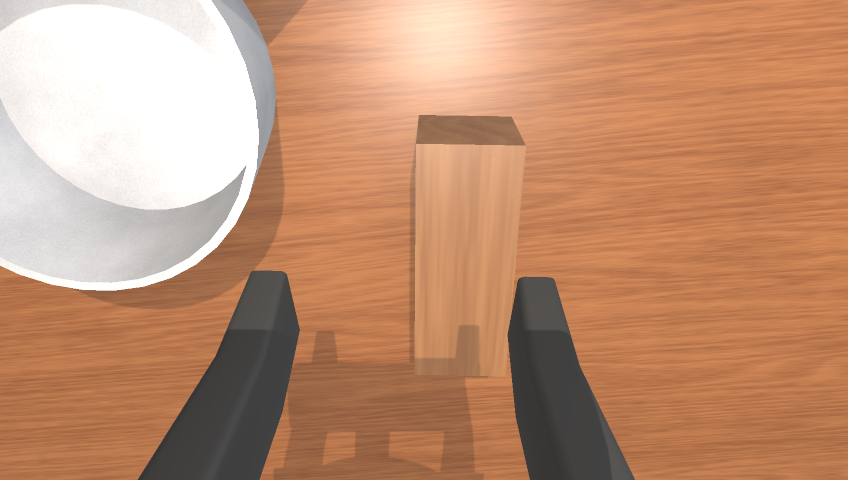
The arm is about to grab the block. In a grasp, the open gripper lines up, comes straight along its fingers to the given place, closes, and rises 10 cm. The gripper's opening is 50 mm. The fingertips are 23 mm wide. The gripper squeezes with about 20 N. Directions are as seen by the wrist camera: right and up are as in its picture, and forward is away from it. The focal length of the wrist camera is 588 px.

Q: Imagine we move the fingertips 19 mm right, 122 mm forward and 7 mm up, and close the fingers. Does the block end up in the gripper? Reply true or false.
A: true

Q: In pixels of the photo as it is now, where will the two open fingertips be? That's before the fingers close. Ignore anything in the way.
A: [400, 256] and [515, 259]

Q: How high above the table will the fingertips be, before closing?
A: 25 mm
